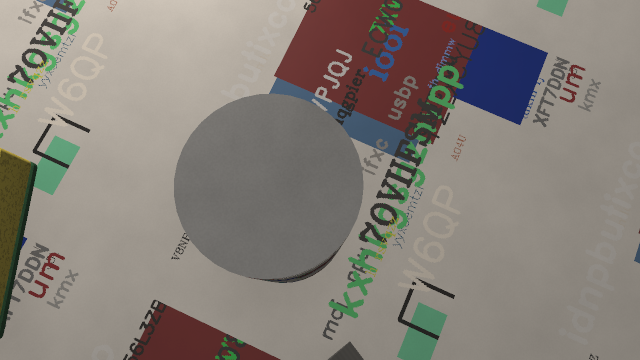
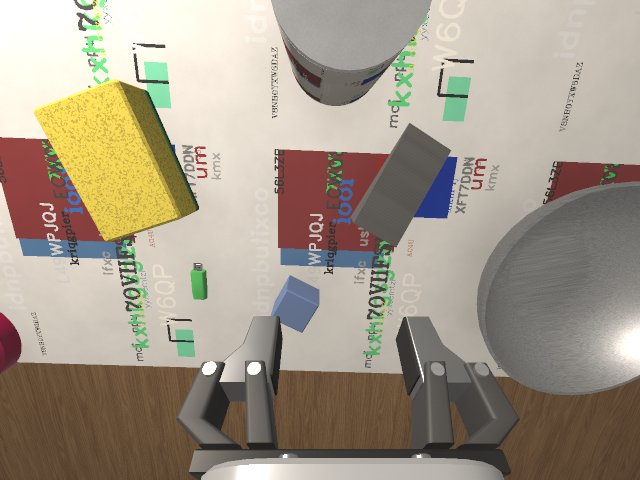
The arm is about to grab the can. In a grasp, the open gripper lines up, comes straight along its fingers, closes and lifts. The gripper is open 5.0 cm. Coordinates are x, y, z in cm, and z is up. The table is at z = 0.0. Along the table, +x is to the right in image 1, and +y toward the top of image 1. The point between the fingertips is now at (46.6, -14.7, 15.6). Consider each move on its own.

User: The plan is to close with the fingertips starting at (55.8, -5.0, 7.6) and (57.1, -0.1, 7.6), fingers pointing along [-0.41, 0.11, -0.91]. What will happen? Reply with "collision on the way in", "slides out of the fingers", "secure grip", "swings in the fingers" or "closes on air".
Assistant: slides out of the fingers

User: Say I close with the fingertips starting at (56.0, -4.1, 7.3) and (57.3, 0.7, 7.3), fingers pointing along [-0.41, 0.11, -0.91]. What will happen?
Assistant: A finger hits the can on the way in.

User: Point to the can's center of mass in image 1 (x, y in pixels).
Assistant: (278, 205)
